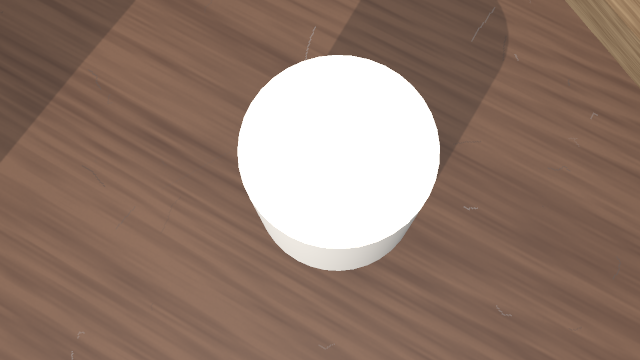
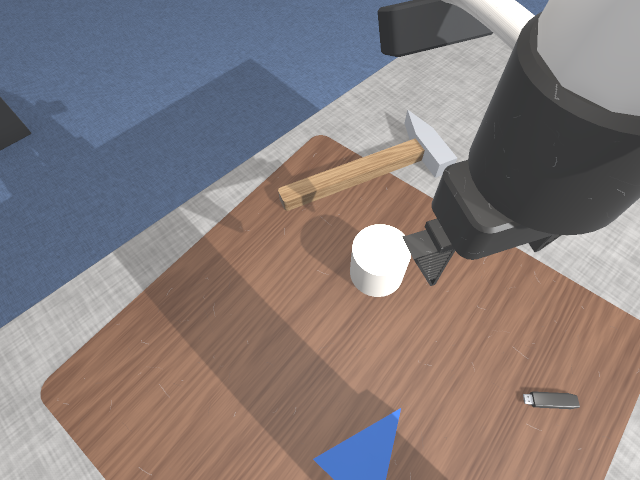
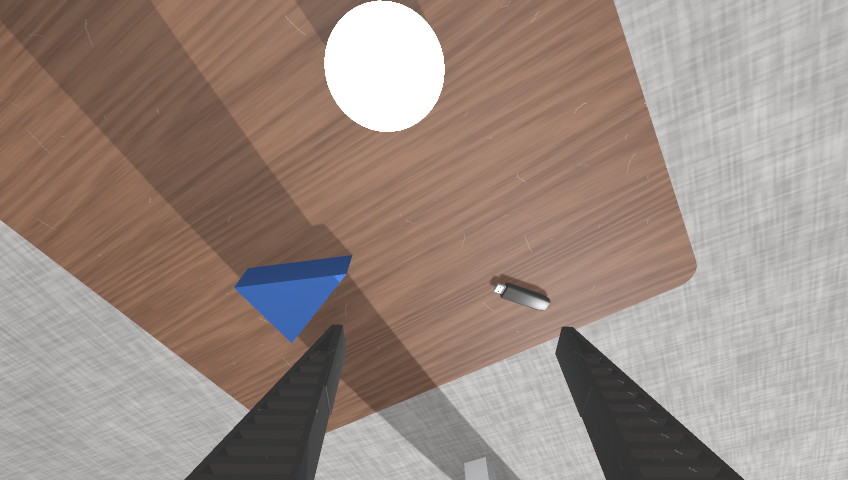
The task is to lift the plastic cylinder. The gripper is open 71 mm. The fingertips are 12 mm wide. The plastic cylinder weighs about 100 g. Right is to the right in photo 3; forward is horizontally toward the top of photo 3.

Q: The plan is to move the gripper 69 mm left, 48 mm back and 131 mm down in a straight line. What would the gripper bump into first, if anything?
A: Nothing
